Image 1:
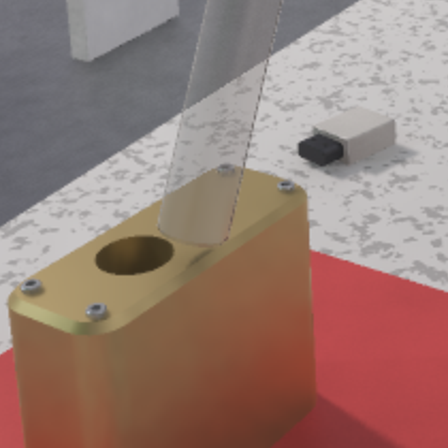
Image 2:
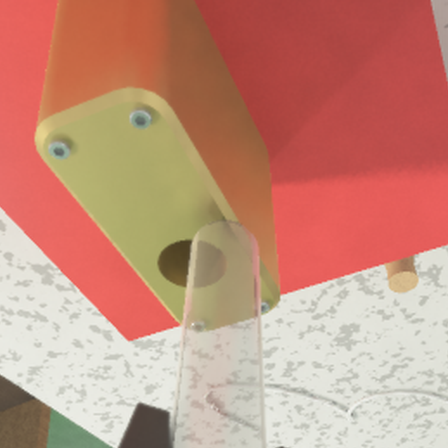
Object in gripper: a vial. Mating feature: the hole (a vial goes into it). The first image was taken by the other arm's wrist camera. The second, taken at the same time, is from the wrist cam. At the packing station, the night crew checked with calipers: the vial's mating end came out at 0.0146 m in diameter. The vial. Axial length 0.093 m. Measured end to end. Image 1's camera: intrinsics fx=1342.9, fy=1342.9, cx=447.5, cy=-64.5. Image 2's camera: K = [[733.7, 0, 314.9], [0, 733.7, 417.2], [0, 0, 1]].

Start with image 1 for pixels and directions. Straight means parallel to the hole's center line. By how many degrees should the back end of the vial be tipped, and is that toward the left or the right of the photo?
16.5°, toward the left.
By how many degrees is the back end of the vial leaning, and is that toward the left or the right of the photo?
16.5°, toward the right.
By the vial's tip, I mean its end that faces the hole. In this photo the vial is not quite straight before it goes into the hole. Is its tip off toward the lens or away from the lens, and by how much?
Toward the lens, 8.9°
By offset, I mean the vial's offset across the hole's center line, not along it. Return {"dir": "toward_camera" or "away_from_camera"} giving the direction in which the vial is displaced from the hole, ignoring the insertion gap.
{"dir": "toward_camera"}
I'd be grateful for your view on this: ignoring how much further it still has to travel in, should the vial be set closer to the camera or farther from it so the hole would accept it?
farther
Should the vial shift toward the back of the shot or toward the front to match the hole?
Toward the back
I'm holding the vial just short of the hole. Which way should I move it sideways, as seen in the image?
Left.
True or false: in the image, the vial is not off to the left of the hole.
True
